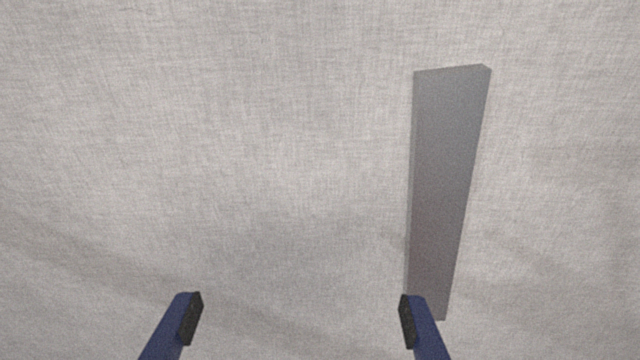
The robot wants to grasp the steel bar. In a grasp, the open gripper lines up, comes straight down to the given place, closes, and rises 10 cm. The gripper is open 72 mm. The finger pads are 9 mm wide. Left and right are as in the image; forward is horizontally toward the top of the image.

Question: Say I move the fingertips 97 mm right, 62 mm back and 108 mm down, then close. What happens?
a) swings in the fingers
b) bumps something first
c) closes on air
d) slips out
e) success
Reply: e

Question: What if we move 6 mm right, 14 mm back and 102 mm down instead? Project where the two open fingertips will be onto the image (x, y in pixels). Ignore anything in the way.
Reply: (265, 177) and (373, 178)

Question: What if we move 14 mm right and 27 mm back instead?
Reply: (250, 337) and (424, 340)

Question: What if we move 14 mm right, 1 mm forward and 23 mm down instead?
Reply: (251, 249) and (420, 252)
